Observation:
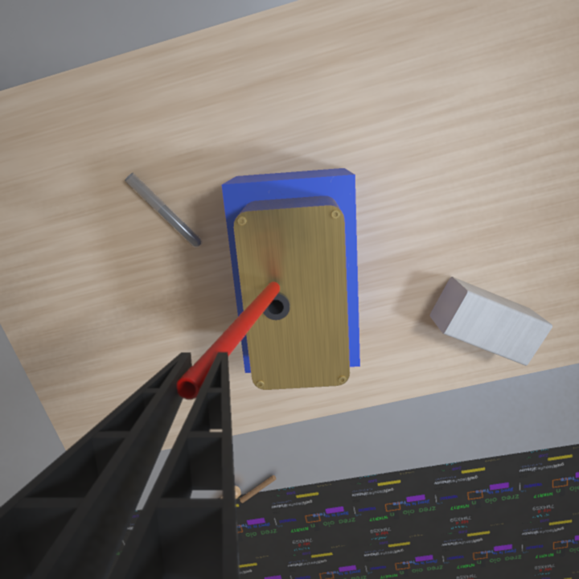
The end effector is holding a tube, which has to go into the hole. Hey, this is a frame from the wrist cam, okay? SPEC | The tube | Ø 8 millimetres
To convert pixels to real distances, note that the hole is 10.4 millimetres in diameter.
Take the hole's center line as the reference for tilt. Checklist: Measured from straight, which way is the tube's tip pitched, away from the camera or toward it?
The tip is pitched 3° away from the camera.

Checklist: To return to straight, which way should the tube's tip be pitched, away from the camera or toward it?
The tip should be pitched 3° toward the camera.

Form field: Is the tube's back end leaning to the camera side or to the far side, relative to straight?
The back end leans 3° to the camera side.

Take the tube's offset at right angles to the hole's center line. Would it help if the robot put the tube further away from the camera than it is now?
Yes

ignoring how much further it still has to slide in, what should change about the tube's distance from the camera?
make it farther

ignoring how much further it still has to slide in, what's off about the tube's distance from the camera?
it's too close

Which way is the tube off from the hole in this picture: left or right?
left

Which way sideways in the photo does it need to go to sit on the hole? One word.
right

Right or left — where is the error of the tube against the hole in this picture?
Left

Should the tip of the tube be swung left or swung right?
It should be swung left.

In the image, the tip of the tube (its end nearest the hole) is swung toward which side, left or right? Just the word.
right

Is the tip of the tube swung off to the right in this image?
Yes.
